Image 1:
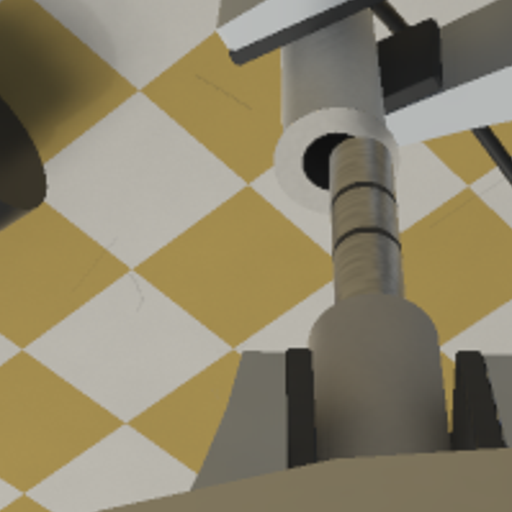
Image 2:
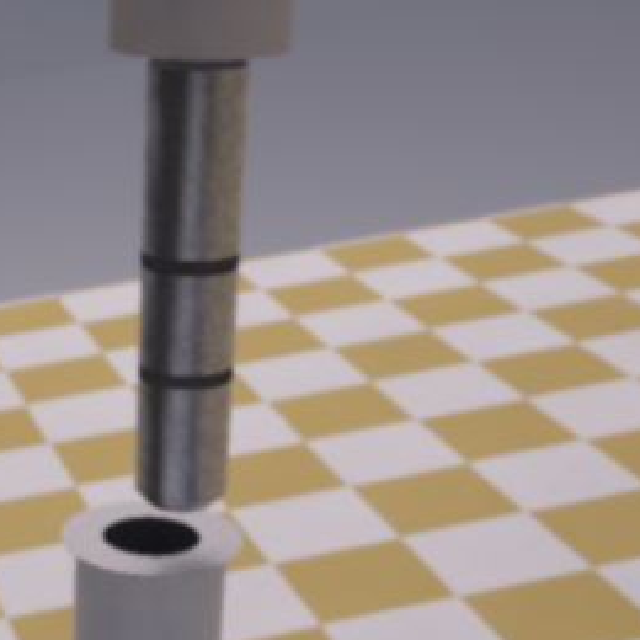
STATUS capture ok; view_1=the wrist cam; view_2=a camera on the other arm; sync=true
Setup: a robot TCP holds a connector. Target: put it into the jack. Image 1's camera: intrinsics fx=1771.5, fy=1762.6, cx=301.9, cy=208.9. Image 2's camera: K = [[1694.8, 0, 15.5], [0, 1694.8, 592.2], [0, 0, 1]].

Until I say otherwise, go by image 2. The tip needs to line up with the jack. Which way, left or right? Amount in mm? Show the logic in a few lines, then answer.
Tip at (180,500), jack at (151,536)
Gap along the axis ≈ 4.2 mm
Pushed straight in, it lands at (177,556)
Its miss has a component of 26.6 px right
Scale that way ≈ 14.15 px/mm
Offset = 26.6 / 14.15 = 1.9 mm
Answer: 1.9 mm left
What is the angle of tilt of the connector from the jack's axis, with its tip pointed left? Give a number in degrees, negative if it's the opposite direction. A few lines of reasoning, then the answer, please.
Tip at (180,500)
30 mm back along its center line: (198,47)
If it were straight, that would be at (203,48)
The difference has a component of 4.8 px left
At about 16.41 px/mm, that's 4.8 / 16.41 = 0.3 mm
Its tail end leans asin(0.3 / 30) = 1° that way, so its tip points right
Answer: -1
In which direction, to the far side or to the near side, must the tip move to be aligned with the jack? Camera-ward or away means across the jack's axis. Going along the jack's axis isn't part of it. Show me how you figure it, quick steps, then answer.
Image 2: tip at (180,500), jack at (151,536)
Image 1: tip at (360,158), jack at (336,162)
Let g be the gap along the axis, d the offset away from image 2's camera, and s the offset to the right in image 2
s ≈ 1.9 mm
In image 2 it looks 2.6 mm out along the axis: 0.91 g + 0.41 d = 2.6
In image 1 it looks 2.4 mm across the axis (right is positive): -0.95 d - 0.32 s = 2.4
Solving: g = 4.3 mm, d = -3.2 mm
Answer: Far side
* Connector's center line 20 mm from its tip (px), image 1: (368,276)
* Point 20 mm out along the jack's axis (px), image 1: (344,274)
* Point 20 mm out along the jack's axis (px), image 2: (163,262)
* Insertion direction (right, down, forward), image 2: [-0.01, 0.90, 0.44]
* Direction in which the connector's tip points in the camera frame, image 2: [0.00, 0.90, 0.43]
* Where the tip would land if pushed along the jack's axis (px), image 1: (358,137)
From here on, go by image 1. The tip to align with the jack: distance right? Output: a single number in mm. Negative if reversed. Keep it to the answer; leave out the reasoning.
-2.4
